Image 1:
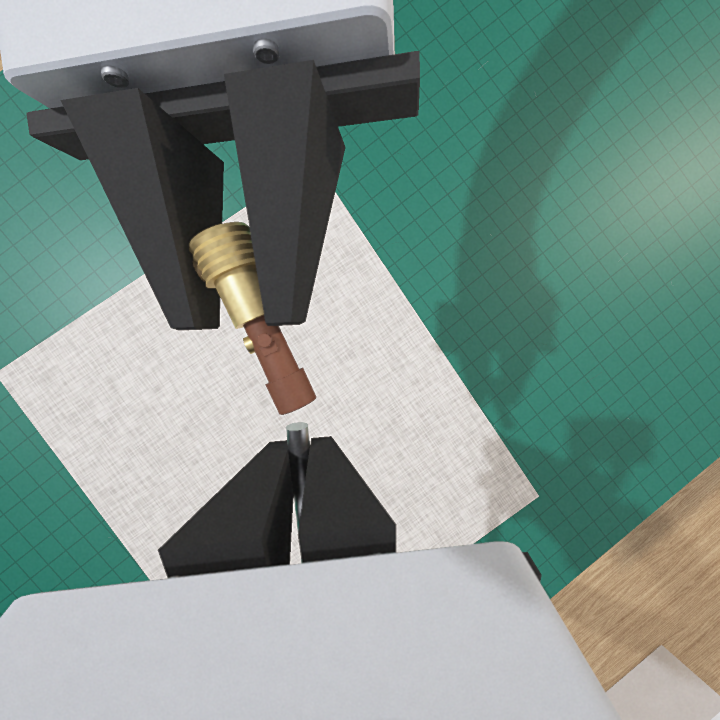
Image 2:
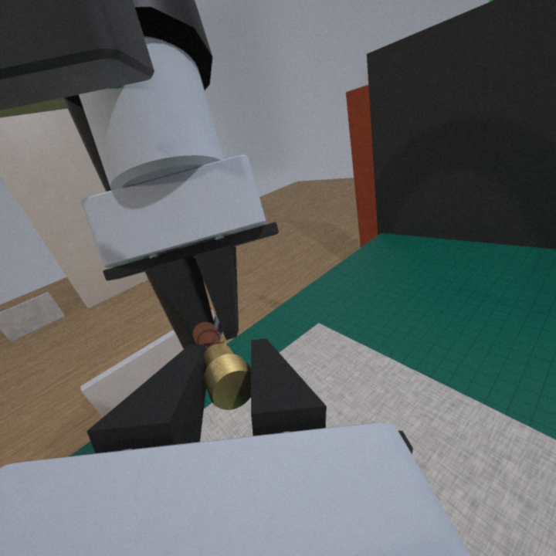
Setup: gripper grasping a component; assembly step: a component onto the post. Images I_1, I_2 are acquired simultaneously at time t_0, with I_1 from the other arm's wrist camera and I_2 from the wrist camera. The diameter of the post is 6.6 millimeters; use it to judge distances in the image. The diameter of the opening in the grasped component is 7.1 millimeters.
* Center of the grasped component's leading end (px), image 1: [298, 406]
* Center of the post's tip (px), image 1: [297, 426]
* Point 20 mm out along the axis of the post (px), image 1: [289, 359]
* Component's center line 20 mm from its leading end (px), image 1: [266, 337]
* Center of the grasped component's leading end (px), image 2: [204, 332]
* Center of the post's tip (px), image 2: [215, 337]
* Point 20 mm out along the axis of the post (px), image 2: [210, 356]
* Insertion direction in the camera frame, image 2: [-0.09, -0.27, 0.96]
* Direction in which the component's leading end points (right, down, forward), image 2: [-0.44, -0.27, 0.86]
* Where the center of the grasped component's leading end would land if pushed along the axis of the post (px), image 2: [206, 324]
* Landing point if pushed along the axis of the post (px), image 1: [301, 436]

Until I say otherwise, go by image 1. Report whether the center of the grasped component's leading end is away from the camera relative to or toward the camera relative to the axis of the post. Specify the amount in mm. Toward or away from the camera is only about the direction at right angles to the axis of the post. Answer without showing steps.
Toward, 8 mm

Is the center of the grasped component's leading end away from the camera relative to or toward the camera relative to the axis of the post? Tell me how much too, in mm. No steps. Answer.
Toward, 8 mm

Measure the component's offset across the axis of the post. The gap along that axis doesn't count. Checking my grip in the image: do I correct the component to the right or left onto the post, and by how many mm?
Left, 1 mm

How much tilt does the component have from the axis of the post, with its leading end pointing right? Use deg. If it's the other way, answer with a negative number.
18

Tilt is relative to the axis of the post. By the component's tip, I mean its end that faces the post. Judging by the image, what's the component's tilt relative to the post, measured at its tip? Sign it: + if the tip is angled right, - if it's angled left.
18°

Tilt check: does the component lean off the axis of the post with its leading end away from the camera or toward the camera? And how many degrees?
Toward, 9°

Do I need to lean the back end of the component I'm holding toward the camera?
Yes.
